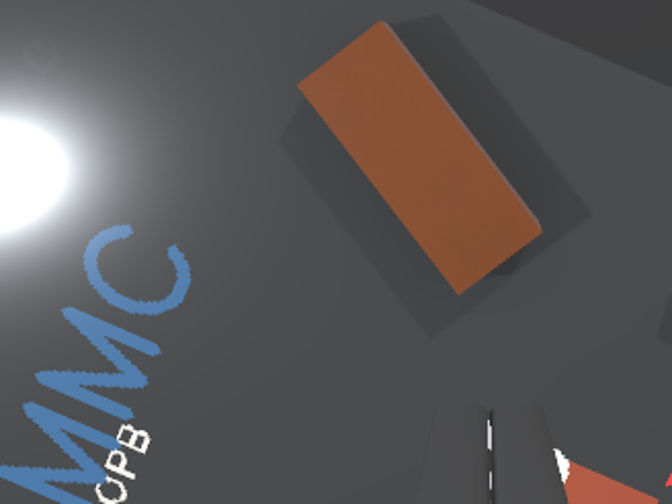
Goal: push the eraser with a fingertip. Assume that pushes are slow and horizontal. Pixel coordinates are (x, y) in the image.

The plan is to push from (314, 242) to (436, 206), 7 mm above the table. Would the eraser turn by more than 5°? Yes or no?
Yes

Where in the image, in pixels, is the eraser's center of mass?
(422, 155)
